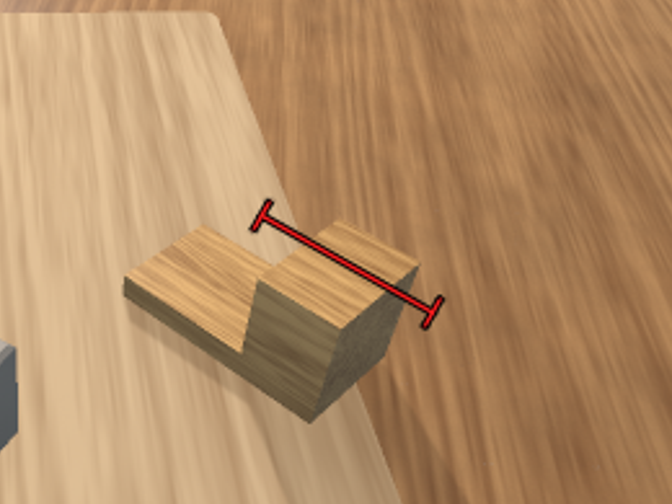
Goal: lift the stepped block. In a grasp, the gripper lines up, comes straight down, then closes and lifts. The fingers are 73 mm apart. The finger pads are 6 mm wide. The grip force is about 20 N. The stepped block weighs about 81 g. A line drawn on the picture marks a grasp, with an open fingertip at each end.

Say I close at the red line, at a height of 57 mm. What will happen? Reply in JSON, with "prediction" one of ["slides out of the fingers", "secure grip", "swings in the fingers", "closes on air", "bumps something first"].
{"prediction": "closes on air"}
